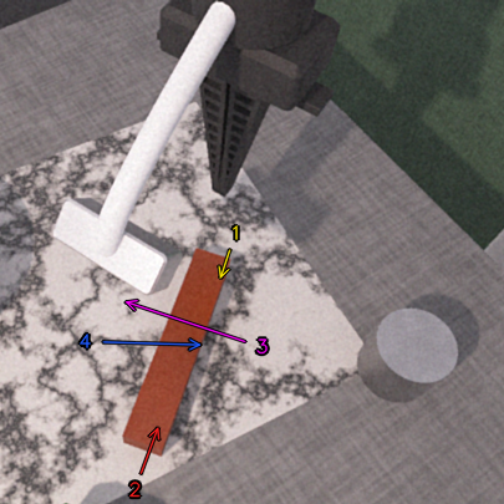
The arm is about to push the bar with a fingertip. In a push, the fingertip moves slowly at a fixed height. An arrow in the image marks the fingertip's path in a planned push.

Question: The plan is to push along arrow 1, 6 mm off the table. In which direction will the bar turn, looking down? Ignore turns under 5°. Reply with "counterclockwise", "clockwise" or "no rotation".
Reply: no rotation
